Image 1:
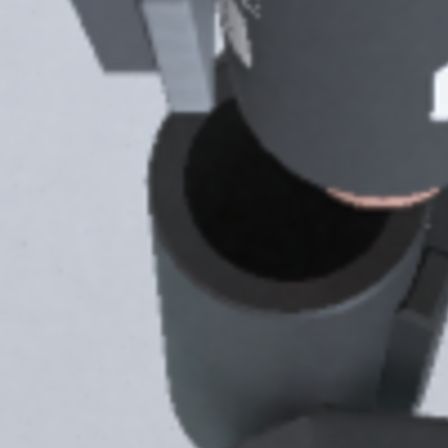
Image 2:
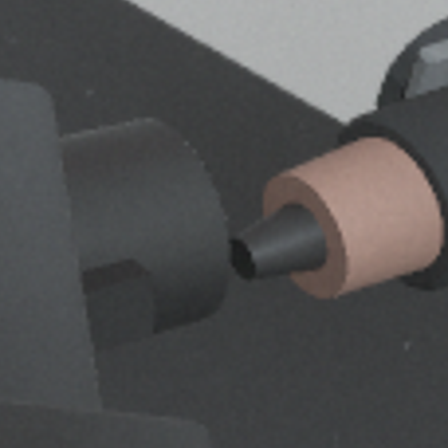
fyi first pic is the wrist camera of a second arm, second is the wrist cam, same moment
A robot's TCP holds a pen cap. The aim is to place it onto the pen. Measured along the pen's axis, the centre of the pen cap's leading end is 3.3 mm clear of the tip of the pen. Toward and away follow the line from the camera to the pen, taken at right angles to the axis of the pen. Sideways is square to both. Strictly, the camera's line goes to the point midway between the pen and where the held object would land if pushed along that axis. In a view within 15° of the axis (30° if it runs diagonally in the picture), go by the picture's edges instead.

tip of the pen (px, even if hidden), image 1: (383, 150)
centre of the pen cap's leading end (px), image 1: (290, 179)
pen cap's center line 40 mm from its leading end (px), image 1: (279, 365)
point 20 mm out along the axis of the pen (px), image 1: (383, 245)
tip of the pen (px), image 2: (241, 259)
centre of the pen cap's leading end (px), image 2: (171, 217)
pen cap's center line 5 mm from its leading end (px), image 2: (119, 230)
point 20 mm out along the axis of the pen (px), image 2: (27, 339)
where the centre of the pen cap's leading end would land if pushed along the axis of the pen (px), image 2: (204, 205)
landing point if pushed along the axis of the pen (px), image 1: (288, 162)

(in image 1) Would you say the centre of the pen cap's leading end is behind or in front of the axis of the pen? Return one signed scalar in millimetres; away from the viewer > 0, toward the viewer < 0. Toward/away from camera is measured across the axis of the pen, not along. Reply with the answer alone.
-0.3

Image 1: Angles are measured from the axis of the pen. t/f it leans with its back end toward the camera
true

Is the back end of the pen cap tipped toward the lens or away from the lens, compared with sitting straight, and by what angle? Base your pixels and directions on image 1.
Toward the lens, 3°

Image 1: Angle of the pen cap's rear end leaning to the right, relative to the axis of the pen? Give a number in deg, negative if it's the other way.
-3

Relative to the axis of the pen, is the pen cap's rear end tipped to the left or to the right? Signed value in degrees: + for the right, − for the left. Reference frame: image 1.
-3

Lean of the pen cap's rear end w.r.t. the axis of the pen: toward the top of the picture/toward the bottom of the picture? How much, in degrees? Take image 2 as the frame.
up, 4°

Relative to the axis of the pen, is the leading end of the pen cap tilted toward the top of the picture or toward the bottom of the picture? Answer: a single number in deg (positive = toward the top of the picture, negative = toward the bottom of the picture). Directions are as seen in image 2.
-4
